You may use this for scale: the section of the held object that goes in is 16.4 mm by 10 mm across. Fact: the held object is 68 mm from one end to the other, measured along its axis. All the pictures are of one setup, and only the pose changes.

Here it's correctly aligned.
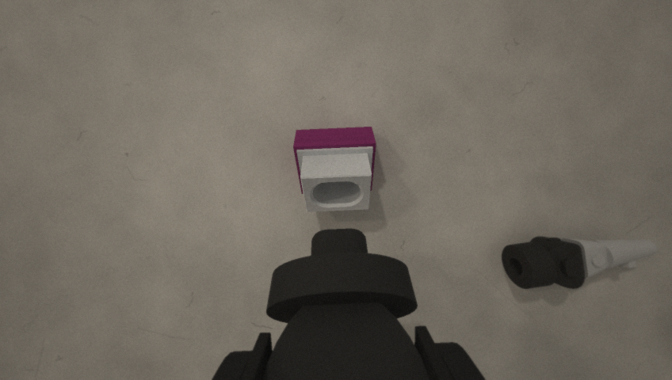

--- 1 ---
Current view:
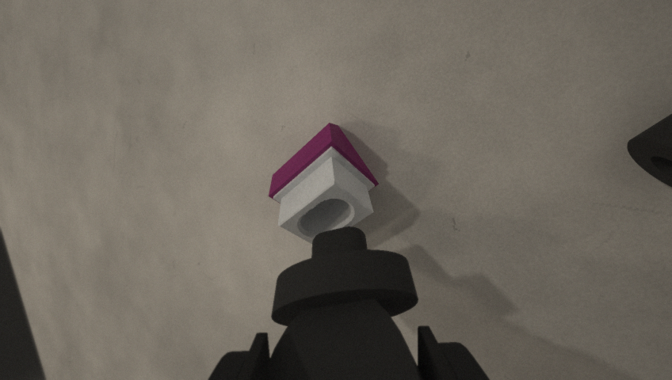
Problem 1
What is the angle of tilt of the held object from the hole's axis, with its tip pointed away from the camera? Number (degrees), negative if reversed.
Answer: -2.6

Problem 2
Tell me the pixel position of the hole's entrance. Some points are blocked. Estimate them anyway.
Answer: (325, 219)
